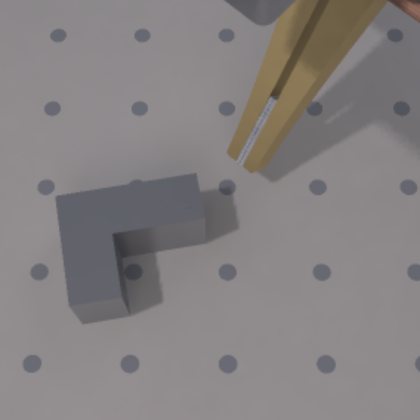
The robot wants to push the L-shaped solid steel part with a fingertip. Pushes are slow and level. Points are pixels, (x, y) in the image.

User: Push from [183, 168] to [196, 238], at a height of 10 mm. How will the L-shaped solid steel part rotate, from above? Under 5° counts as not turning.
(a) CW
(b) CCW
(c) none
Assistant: a
